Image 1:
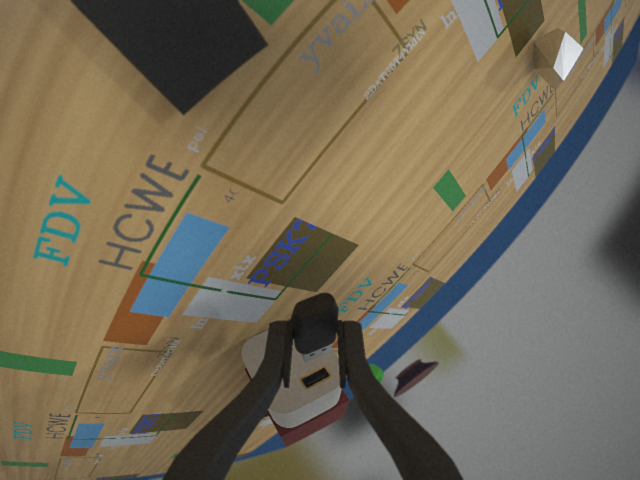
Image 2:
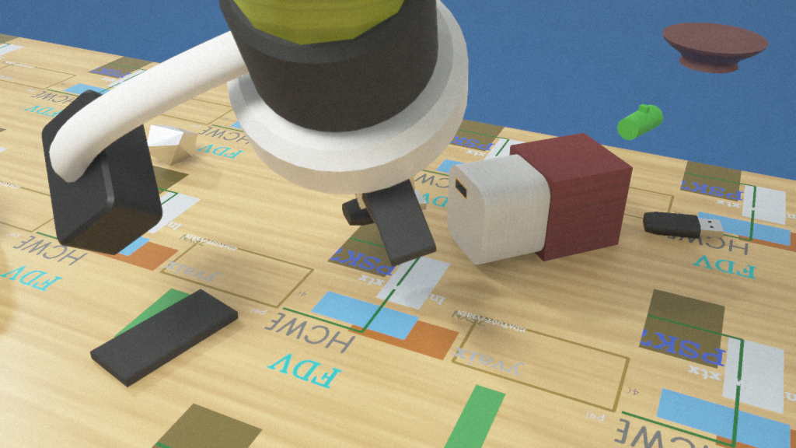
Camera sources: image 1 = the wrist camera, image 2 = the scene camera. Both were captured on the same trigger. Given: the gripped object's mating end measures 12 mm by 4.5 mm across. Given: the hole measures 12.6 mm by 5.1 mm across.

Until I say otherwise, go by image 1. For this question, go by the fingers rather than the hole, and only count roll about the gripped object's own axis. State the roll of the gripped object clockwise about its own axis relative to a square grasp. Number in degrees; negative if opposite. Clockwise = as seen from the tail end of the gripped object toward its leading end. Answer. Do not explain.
-25

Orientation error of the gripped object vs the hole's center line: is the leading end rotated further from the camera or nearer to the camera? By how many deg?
further, 1 degree

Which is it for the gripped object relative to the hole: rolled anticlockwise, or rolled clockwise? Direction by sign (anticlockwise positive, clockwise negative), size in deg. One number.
-5

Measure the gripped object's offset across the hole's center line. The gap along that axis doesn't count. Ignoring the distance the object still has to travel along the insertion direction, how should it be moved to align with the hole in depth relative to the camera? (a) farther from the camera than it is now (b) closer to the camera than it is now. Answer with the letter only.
b

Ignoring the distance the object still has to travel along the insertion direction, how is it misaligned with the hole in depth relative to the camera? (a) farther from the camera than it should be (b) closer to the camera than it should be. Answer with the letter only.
a
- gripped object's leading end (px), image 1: x=316, y=353
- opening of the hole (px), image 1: x=315, y=377
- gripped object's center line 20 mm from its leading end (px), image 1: x=315, y=332
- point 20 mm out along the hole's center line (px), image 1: x=315, y=361
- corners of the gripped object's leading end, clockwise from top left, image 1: x=300, y=354, x=326, y=343, x=331, y=351, x=305, y=363
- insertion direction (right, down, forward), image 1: [-0.02, 0.70, 0.71]
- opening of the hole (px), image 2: x=461, y=188
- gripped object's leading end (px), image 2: x=421, y=199
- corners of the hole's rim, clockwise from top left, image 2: x=455, y=178, x=466, y=189, x=466, y=198, x=455, y=187
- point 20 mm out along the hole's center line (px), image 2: x=424, y=195
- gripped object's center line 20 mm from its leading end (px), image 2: x=384, y=206
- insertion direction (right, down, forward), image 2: [0.93, -0.18, 0.31]
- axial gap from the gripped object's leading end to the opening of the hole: 20.1 mm
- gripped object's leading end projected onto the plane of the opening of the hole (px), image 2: x=458, y=192
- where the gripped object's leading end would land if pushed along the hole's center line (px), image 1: x=315, y=369

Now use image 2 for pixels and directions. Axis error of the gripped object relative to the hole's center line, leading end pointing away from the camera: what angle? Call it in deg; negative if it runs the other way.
1
